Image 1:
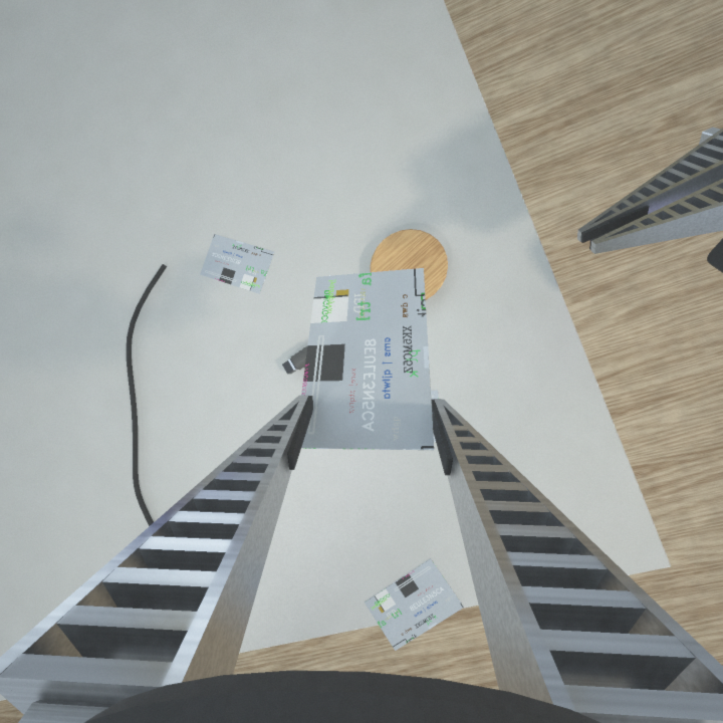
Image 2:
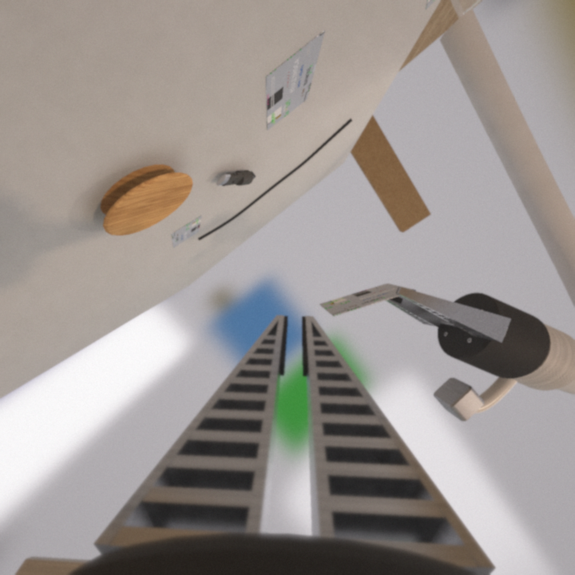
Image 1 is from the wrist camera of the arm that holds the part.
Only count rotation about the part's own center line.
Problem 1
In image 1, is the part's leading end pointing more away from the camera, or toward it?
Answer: Away
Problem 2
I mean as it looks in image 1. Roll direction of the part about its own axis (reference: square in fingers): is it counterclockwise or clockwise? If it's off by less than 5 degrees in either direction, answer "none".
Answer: Counterclockwise
